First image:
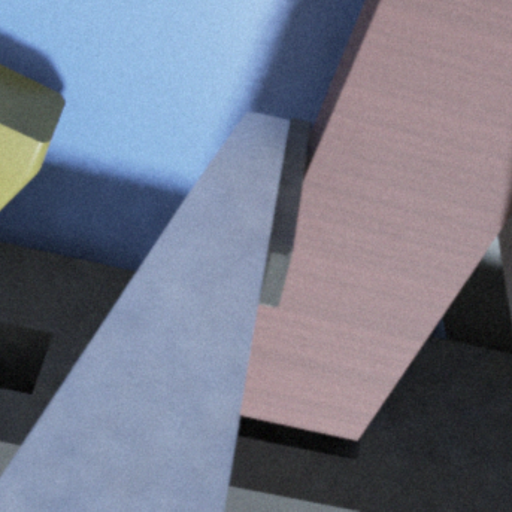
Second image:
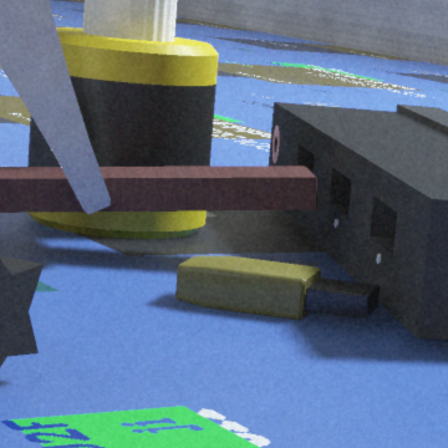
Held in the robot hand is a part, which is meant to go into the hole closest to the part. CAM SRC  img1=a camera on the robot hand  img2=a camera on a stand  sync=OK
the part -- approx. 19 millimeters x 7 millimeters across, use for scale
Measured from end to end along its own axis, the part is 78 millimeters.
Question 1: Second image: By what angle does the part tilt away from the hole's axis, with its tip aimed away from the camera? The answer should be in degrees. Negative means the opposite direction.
-4

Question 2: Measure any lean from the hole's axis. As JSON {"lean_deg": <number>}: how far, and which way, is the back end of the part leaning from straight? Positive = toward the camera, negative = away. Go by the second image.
{"lean_deg": -4}

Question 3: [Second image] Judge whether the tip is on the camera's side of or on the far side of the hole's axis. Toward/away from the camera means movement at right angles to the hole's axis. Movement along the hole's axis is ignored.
Camera's side

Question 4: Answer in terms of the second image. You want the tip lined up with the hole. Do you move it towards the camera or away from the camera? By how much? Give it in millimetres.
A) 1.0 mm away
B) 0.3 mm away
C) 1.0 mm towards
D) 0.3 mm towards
A

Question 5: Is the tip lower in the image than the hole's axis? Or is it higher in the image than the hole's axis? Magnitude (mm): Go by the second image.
0.6 mm higher

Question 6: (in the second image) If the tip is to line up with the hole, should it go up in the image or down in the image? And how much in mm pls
0.6 mm down

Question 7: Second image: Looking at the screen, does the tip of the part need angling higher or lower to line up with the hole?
Lower

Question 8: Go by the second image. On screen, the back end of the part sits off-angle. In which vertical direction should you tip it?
Up

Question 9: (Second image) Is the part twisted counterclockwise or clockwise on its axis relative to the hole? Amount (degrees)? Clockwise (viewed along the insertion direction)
1° counterclockwise

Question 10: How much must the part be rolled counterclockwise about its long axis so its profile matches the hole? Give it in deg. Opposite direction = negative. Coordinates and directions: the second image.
-1

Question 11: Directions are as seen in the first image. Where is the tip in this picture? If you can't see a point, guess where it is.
(287, 398)

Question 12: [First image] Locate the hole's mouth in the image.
(286, 413)

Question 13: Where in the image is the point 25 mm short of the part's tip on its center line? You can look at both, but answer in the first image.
(341, 298)

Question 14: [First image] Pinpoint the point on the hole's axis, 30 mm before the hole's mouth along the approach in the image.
(332, 314)

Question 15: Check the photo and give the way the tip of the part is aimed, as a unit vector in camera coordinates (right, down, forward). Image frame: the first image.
[-0.32, 0.65, 0.68]

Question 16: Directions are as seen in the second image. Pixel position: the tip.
(311, 187)

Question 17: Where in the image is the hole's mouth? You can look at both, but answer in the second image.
(340, 192)

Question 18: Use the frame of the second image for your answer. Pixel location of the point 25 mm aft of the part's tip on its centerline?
(195, 188)

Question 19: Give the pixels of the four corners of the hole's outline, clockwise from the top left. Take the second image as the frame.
(332, 167), (351, 180), (348, 218), (329, 203)

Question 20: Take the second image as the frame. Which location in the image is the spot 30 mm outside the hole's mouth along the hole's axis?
(203, 182)

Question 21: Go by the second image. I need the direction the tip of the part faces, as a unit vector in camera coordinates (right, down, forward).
[0.98, -0.02, 0.22]

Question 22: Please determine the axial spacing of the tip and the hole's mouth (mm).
6.7

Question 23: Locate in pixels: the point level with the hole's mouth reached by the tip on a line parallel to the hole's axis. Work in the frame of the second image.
(341, 189)

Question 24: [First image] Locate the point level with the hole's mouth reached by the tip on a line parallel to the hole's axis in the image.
(278, 417)
